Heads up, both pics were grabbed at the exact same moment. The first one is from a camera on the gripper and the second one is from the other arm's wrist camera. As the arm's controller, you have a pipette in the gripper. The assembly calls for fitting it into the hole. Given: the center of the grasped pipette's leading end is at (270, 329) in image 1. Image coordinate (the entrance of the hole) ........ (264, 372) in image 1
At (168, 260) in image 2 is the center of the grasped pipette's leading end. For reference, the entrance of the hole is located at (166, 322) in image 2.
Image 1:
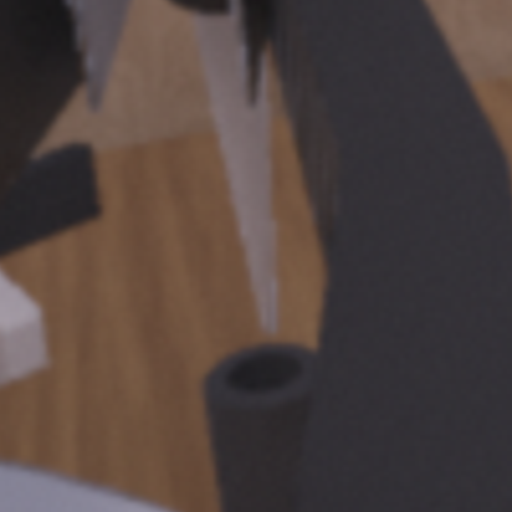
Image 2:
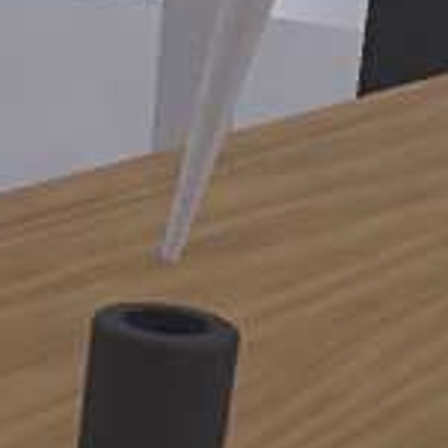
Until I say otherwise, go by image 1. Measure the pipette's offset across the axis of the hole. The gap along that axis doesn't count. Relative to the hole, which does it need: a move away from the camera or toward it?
away
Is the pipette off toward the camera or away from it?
toward
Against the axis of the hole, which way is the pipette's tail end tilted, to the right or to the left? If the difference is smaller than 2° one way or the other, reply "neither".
neither
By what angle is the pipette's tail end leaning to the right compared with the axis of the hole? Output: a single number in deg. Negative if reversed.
0
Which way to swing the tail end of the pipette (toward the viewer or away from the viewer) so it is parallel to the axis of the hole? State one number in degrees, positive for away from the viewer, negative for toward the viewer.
+17
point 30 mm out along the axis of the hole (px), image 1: (226, 105)
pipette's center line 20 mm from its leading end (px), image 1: (250, 181)
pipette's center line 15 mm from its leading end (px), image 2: (218, 96)
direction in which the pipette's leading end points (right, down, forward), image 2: [-0.29, 0.95, 0.09]
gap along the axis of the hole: 5.2 mm
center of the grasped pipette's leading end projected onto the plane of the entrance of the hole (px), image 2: (161, 316)
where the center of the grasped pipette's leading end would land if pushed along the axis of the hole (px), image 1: (276, 374)
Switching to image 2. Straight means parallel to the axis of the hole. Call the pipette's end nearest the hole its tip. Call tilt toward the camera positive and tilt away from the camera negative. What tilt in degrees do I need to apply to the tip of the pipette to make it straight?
-14°
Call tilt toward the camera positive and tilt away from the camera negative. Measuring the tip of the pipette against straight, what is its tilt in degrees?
+14°
